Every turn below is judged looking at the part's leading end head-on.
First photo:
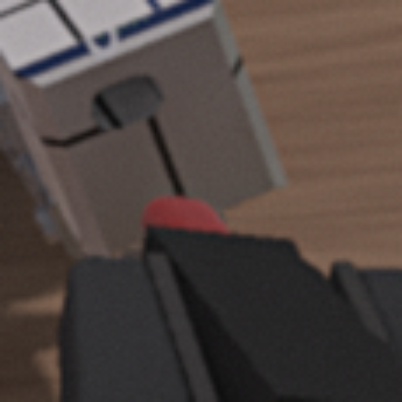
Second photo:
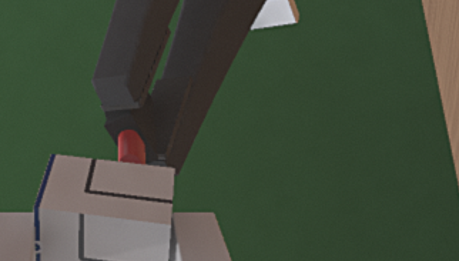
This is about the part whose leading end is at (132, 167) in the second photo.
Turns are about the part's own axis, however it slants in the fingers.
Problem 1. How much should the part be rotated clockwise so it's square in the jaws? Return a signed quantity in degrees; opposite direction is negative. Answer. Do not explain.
5.7
